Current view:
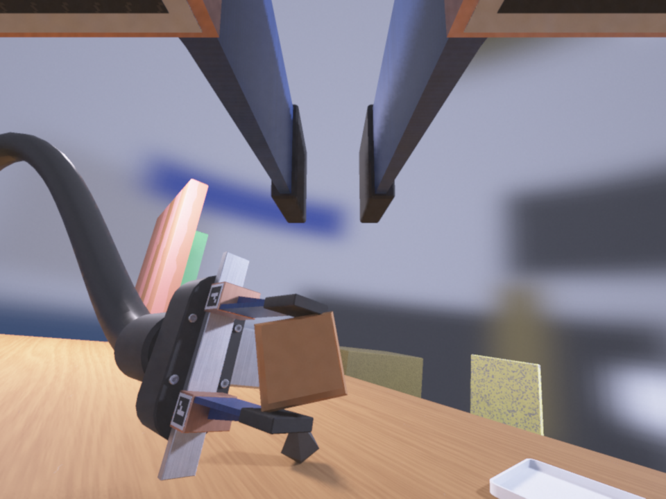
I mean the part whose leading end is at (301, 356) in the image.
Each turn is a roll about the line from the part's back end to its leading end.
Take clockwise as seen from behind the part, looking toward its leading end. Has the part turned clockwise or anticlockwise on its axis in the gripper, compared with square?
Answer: Clockwise
